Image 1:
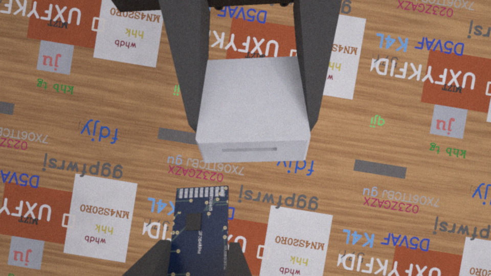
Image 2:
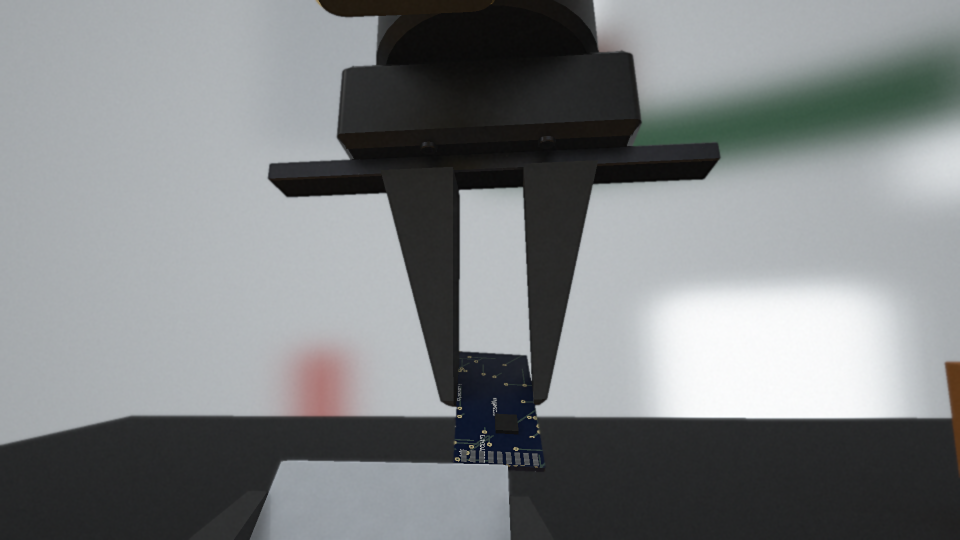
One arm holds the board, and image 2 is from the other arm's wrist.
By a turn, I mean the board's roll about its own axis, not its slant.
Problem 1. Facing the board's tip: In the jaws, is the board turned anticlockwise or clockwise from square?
Clockwise
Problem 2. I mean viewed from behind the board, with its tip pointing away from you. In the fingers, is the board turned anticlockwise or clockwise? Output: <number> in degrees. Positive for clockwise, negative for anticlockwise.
-8
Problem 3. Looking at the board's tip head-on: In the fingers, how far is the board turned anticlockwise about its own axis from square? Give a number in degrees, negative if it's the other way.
-8
